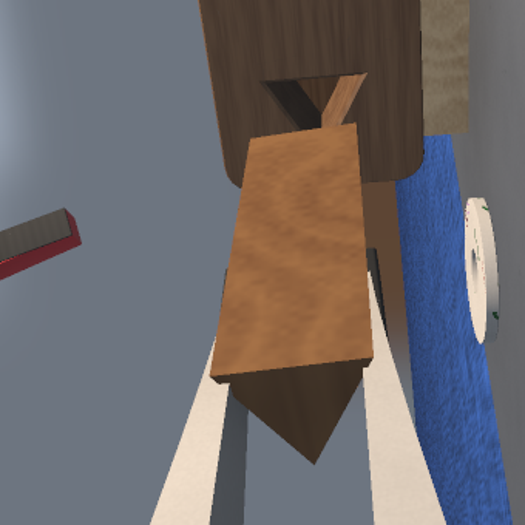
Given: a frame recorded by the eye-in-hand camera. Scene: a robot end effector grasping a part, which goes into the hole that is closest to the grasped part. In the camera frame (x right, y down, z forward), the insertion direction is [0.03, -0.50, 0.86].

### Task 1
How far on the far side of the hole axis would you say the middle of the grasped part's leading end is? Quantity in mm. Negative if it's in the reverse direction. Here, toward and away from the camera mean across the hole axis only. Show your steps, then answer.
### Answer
Leading end at (308, 158), hole at (315, 106)
Gap along the axis ≈ 37.1 mm
Pushed straight in, it lands at (311, 108)
Its miss has a component of 2.6 px to the far side
Scale that way ≈ 3.1 px/mm
Offset = 2.6 / 3.1 = 0.8 mm
Answer: 0.8

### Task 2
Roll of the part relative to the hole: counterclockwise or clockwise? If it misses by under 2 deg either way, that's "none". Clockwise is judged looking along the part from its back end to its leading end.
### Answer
Counterclockwise

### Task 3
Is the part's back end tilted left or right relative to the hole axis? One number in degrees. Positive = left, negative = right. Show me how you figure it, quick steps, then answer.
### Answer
Leading end at (308, 158)
50 mm back along its center line: (304, 264)
If it were straight, that would be at (301, 252)
The difference has a component of 2.9 px right
At about 4.63 px/mm, that's 2.9 / 4.63 = 0.6 mm
Its back end leans asin(0.6 / 50) = 1° that way, so its leading end points left
Answer: -1

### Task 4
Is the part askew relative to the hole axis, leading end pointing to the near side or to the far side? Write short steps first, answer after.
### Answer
If it were straight, the part would be seen about 24° from end-on
It's seen about 27° from end-on
Its back end leans 27 - 24 = 3° to the far side, so its leading end points to the near side
Answer: Near side
